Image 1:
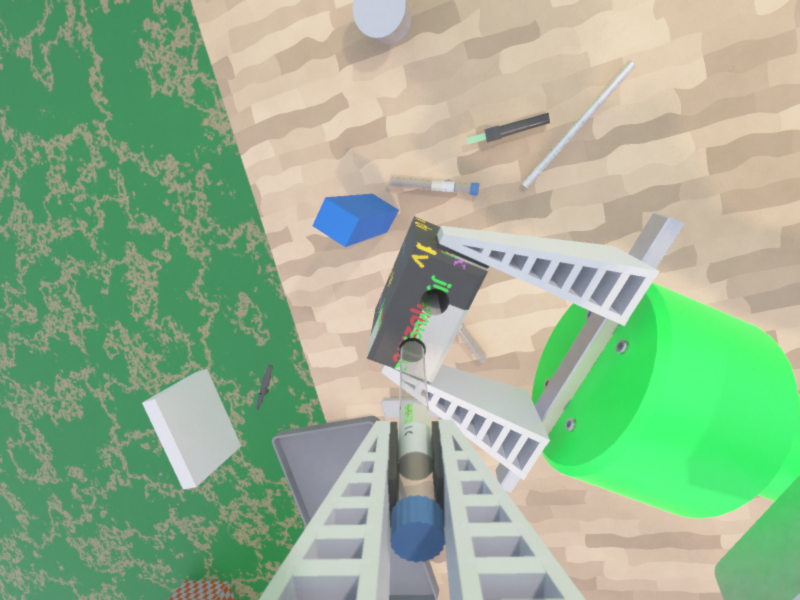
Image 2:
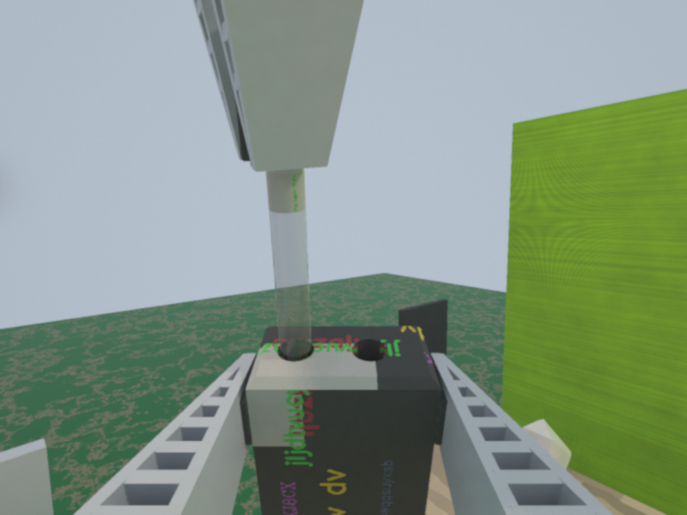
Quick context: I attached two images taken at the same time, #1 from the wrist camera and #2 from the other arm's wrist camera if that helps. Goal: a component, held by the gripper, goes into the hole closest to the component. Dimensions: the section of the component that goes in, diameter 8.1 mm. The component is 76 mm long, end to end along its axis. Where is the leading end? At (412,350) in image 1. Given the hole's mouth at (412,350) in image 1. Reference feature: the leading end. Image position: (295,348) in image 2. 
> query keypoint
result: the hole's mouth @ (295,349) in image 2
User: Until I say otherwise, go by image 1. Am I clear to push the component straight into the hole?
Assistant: Yes. It's lined up and straight, so push it straight in.
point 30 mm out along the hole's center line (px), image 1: (413,399)
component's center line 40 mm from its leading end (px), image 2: (286,196)
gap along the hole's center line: 0.5 mm
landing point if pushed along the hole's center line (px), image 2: (295,349)
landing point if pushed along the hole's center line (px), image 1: (412,350)
